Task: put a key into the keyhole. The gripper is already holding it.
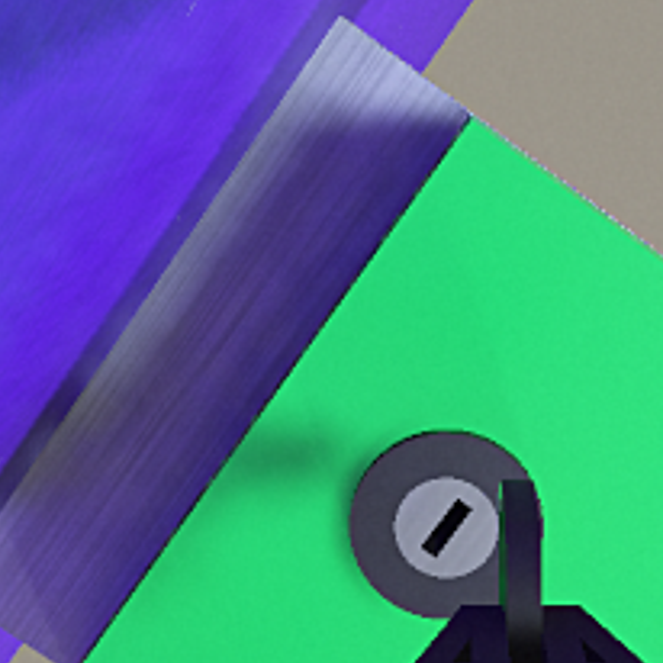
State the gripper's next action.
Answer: Twist the key 36° clockwise, as seen from its back end. Shift the key 7 mm left and 10 mm toward the bottom of the picture. Then push it straight in.

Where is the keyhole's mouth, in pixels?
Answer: [446, 528]

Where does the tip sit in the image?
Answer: [505, 510]

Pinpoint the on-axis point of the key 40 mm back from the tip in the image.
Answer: [517, 630]

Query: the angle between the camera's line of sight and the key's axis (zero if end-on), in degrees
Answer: 16°

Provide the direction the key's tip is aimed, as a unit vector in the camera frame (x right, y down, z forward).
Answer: [0.00, -0.23, 0.97]

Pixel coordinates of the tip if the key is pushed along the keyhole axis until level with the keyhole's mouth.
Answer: [500, 455]
